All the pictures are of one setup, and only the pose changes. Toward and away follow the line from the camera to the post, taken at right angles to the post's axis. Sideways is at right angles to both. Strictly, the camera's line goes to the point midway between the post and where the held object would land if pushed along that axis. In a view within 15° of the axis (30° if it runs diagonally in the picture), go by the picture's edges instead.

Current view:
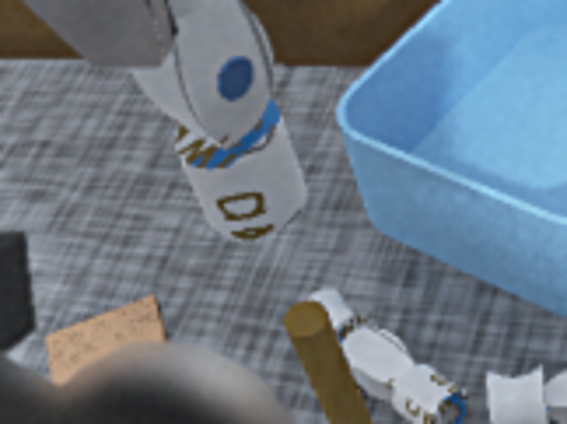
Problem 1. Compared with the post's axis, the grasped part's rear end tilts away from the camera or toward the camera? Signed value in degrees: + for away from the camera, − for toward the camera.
0
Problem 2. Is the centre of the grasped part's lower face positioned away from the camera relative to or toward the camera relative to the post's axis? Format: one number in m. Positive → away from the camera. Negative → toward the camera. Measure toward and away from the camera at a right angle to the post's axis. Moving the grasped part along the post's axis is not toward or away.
0.0000
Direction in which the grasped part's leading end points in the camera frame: [0.11, 0.69, 0.71]

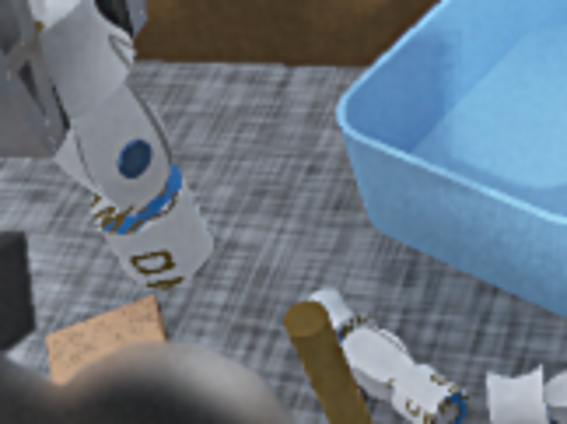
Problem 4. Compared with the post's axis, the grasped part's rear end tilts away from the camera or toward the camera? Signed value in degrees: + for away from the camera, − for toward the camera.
-3
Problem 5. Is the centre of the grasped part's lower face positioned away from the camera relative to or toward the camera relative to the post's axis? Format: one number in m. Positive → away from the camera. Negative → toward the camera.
0.0154
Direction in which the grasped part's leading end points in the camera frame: [0.12, 0.64, 0.76]

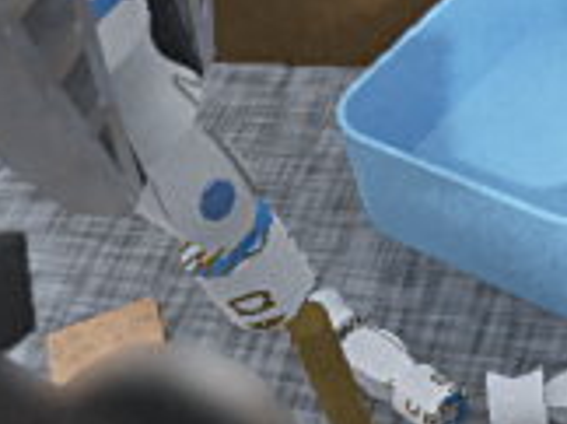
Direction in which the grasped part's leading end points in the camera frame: [0.27, 0.61, 0.74]

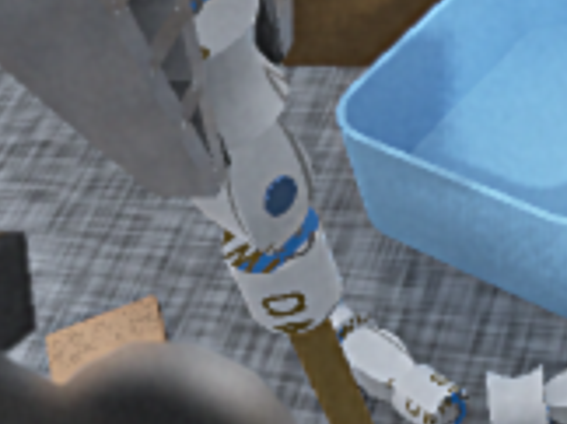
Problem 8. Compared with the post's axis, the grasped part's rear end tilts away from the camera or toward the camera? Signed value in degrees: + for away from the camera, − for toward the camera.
0
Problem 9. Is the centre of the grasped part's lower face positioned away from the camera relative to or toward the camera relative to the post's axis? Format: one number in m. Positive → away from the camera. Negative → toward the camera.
-0.0001
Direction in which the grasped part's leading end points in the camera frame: [0.11, 0.69, 0.71]

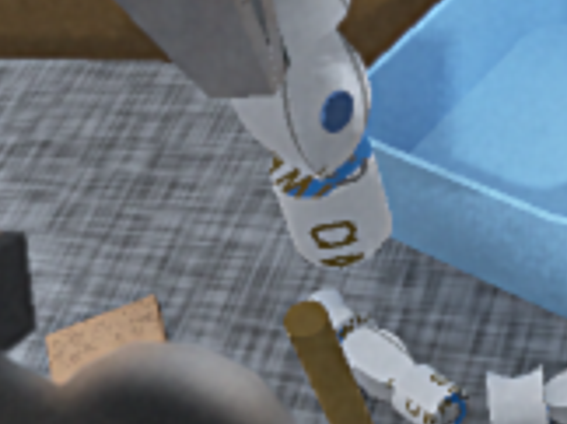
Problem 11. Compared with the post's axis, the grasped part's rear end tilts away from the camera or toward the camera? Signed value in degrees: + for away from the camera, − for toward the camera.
2
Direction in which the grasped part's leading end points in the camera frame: [0.10, 0.72, 0.68]

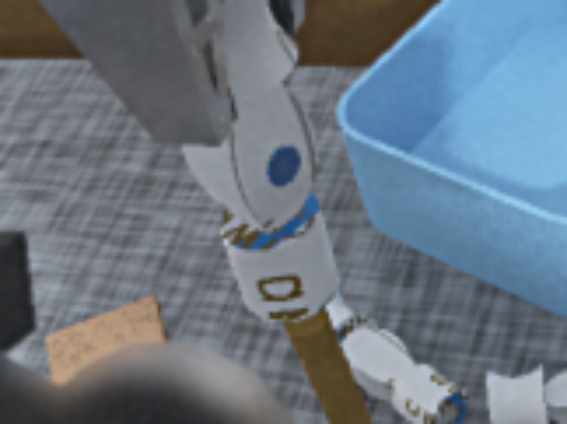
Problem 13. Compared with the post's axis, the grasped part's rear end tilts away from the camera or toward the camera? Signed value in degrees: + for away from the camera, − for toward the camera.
6
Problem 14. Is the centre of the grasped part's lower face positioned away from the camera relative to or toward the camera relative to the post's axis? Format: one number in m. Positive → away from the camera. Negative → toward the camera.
-0.0015
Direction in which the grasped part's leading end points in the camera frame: [0.08, 0.78, 0.62]

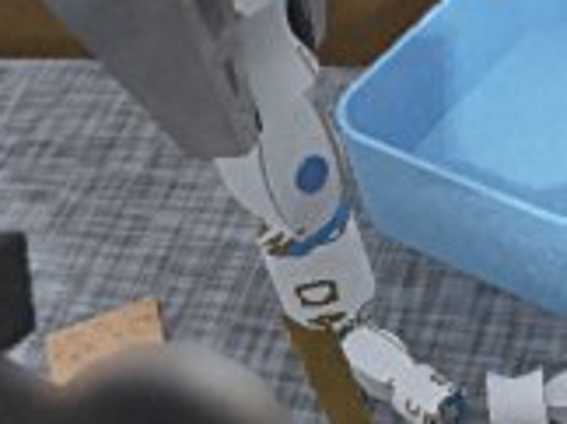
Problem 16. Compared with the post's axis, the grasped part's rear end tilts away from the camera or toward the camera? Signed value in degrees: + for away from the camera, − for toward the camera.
9
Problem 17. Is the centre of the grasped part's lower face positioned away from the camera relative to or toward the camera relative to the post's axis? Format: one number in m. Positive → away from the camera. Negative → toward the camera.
0.0013
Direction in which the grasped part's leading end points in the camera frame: [0.17, 0.79, 0.59]
